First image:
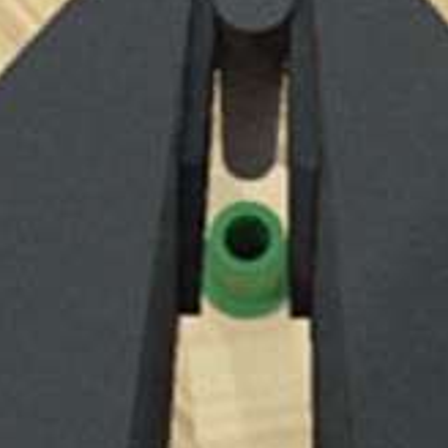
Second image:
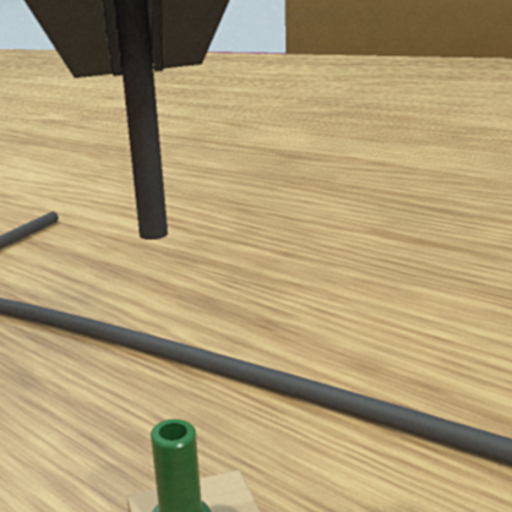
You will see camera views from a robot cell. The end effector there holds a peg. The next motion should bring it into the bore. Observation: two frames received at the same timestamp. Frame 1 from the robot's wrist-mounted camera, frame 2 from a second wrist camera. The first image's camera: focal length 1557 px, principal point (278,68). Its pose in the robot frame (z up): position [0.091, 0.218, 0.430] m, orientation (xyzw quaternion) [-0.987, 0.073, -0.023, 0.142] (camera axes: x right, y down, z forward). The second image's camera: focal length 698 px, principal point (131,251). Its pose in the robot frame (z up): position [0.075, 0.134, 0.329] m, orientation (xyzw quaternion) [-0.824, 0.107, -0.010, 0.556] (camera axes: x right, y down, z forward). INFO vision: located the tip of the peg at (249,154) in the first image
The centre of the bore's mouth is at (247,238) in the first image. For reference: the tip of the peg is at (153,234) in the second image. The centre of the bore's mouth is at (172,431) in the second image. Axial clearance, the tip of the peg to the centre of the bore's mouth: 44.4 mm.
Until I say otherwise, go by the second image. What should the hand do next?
It's lined up and straight, so slide it straight in.
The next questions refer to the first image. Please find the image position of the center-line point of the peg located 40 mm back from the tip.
(252,24)
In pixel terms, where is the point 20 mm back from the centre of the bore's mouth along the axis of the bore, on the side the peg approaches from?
(248,205)
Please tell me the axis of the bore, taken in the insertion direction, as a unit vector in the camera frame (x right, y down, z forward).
[-0.02, 0.28, 0.96]
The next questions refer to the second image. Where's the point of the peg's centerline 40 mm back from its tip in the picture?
(131,7)
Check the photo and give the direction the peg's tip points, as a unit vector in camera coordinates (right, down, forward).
[0.10, 0.92, 0.38]
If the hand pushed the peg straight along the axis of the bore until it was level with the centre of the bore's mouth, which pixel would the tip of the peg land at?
(172,431)
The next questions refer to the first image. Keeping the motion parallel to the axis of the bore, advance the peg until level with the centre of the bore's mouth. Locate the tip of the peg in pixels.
(246,237)
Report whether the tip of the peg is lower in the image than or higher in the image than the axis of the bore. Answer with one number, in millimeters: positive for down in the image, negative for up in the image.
-0.1
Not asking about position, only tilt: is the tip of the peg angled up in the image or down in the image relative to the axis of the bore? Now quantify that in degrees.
0°
